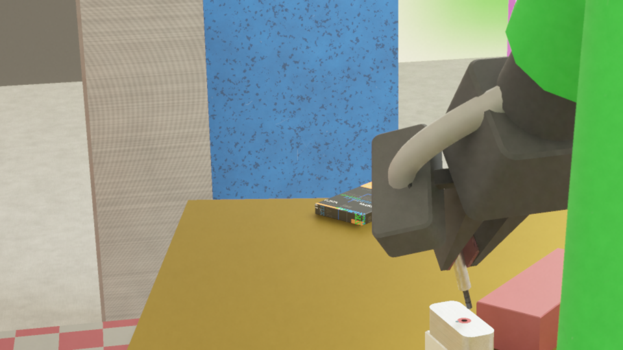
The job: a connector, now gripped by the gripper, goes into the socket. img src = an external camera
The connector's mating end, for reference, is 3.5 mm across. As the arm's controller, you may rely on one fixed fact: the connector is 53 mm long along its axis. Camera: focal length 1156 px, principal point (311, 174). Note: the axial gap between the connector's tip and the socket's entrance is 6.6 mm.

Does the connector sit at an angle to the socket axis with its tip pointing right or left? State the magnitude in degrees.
right, 12.5 deg

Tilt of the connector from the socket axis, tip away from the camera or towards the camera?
away

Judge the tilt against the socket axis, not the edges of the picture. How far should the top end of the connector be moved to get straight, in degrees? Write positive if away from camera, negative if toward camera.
+6.4°

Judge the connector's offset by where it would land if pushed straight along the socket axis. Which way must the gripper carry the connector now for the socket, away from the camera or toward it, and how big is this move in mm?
Toward the camera, 3.1 mm.
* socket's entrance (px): (464, 320)
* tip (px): (469, 308)
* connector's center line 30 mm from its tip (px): (459, 263)
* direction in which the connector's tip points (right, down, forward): [0.25, 0.90, 0.36]
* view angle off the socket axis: 65.9 deg
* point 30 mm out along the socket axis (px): (465, 273)
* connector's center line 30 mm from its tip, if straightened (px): (470, 260)
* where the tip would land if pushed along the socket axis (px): (469, 318)
